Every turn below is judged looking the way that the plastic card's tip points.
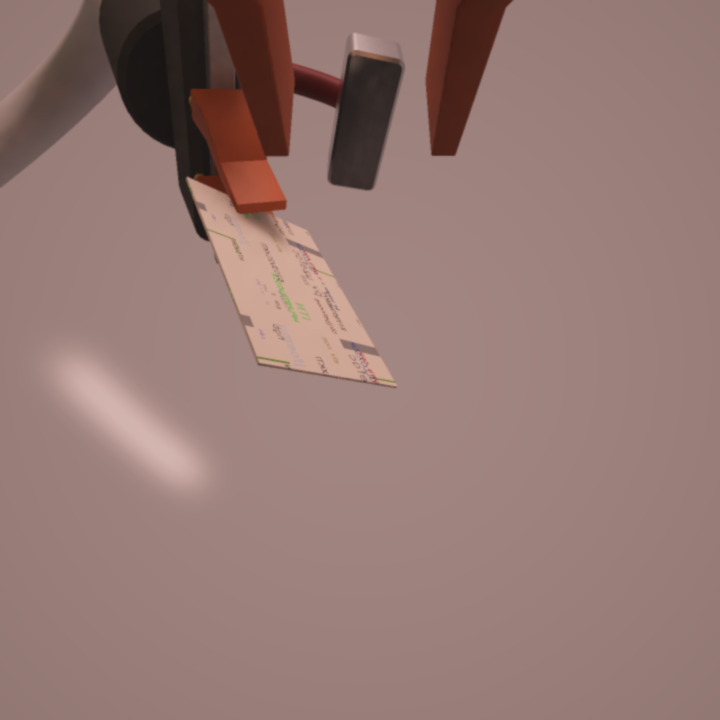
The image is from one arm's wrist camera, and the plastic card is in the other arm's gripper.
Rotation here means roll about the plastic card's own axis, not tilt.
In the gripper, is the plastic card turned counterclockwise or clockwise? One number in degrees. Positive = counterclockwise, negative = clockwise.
30
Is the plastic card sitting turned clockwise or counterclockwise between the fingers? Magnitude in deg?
counterclockwise, 30°
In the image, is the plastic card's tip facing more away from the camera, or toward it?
toward
